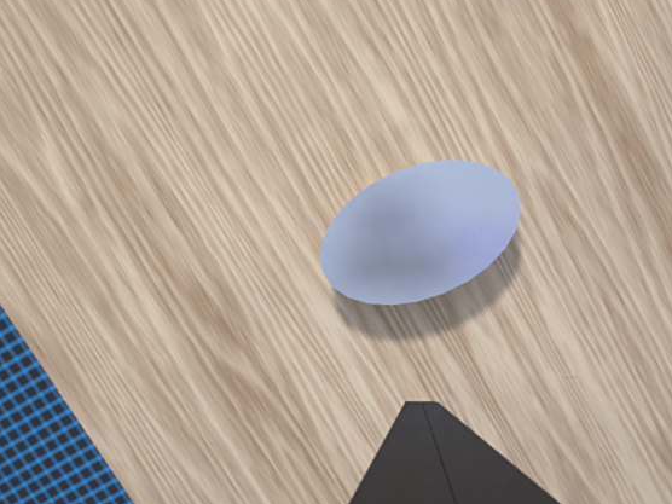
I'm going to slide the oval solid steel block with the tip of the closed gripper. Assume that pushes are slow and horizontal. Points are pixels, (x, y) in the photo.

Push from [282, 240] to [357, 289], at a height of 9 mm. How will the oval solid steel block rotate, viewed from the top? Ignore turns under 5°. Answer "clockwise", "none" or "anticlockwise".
anticlockwise
